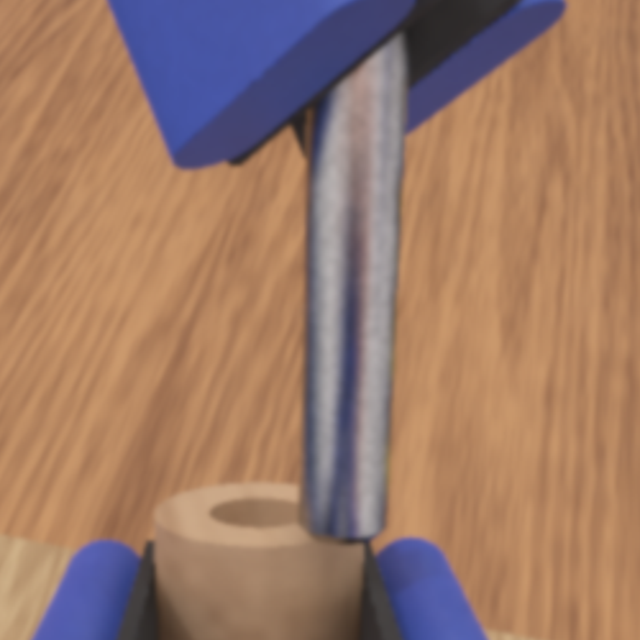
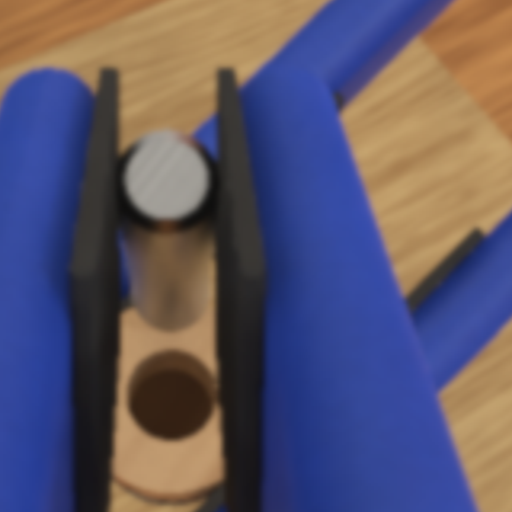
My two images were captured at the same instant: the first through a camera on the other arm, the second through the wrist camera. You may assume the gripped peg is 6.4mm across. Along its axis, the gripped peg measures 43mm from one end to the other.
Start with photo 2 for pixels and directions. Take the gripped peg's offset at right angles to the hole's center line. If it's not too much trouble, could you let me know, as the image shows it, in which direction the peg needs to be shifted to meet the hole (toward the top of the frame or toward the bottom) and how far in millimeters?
Toward the bottom of the frame, 8.2 mm
